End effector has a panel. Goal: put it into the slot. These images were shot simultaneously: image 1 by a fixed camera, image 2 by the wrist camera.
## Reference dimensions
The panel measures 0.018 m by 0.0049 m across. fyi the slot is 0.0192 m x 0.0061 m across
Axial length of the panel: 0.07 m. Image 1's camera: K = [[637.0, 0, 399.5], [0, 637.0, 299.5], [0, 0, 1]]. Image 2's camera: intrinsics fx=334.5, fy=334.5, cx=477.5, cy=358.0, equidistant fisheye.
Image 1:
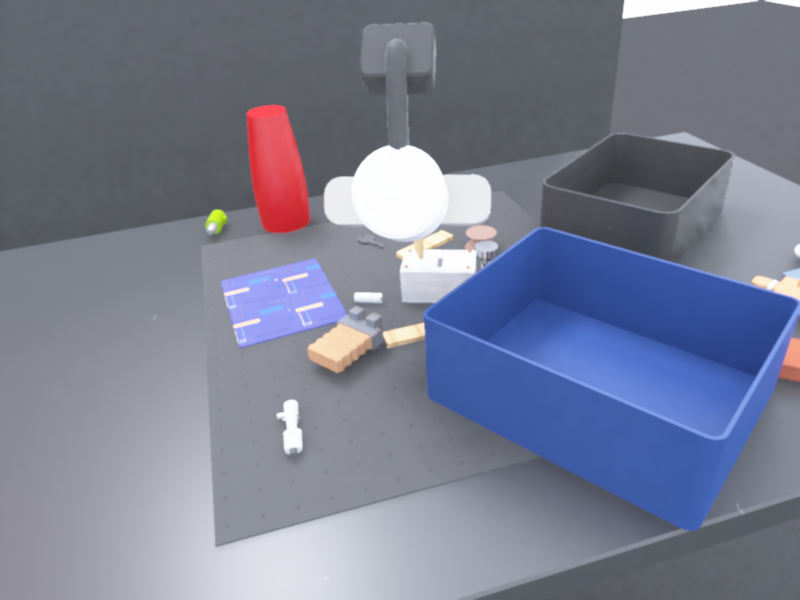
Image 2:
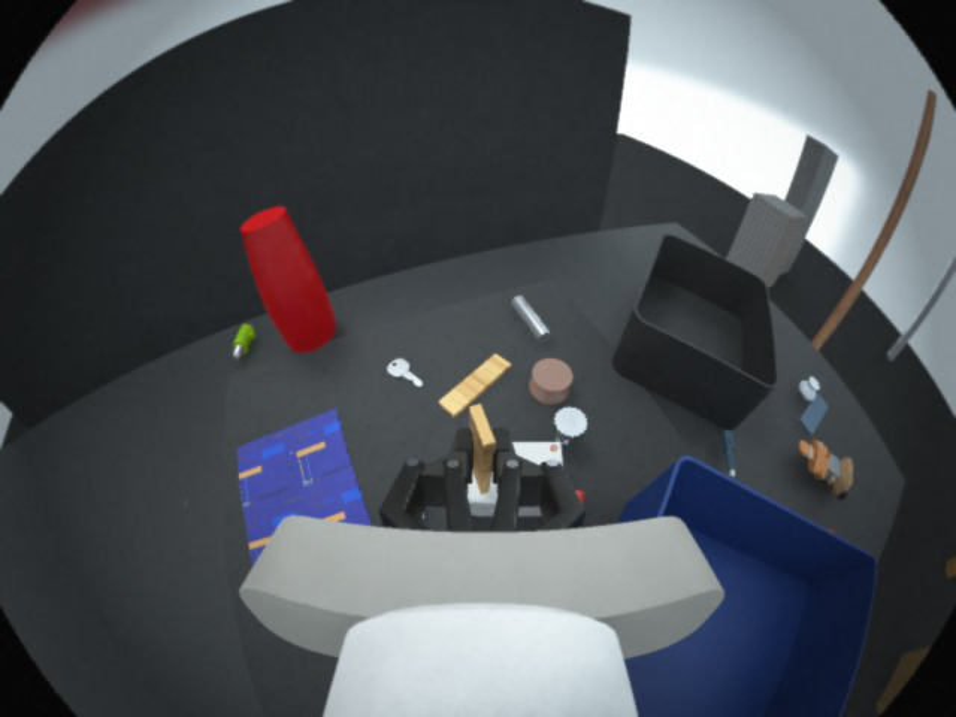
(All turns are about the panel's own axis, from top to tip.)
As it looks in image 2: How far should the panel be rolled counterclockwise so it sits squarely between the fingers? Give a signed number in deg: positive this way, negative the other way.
-19

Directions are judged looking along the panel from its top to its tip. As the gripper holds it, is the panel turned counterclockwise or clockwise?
counterclockwise
